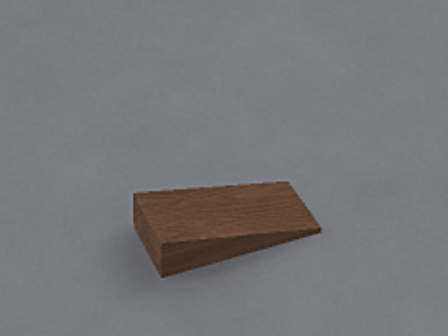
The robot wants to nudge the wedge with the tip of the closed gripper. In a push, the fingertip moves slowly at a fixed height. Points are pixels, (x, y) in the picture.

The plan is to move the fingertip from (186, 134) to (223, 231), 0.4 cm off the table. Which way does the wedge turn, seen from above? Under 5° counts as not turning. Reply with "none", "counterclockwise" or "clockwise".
clockwise
